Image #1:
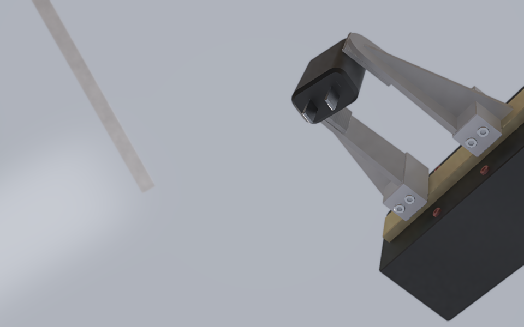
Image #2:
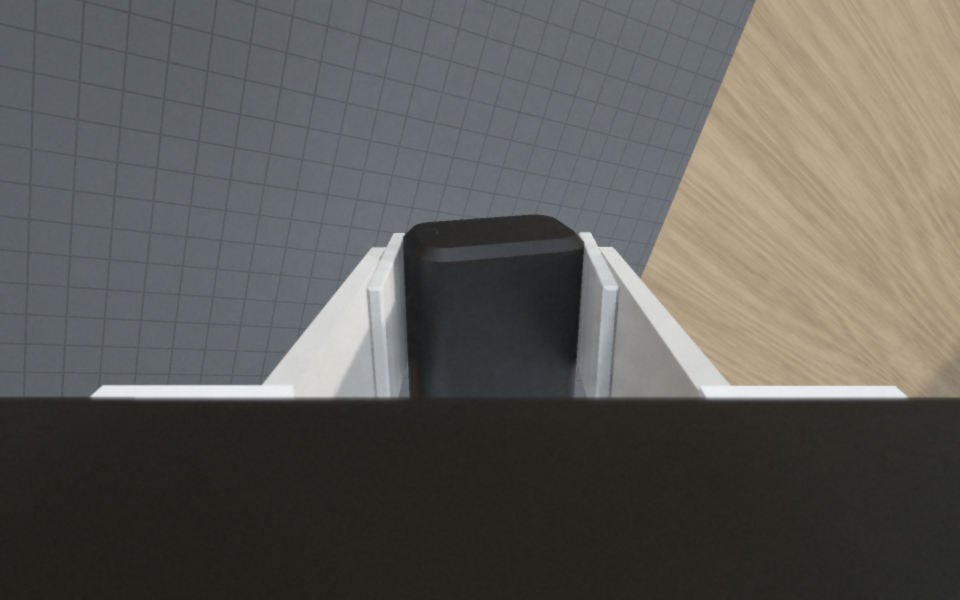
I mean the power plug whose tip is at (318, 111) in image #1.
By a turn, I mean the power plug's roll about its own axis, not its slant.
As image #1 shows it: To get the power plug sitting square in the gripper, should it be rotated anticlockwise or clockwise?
Anticlockwise
